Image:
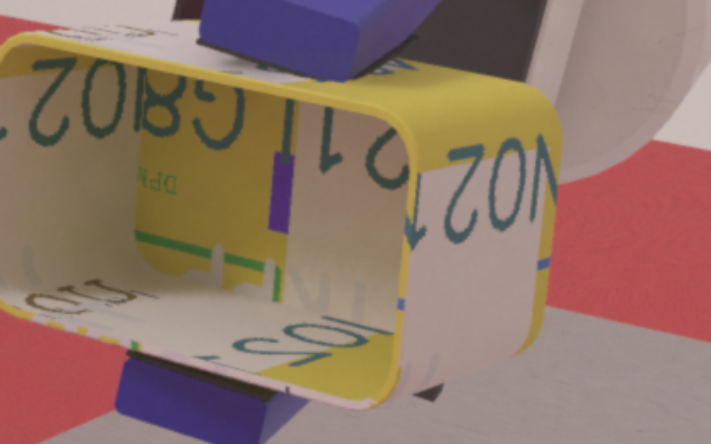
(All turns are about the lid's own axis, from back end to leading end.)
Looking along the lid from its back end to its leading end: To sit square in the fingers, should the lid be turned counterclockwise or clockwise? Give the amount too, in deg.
counterclockwise, 11°
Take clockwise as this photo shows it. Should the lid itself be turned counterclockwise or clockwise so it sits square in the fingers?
clockwise
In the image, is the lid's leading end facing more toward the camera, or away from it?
toward
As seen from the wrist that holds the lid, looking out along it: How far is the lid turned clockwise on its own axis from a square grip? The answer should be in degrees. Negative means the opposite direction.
11
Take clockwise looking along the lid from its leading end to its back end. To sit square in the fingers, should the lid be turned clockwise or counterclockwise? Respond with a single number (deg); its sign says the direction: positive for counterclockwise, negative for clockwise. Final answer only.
-11
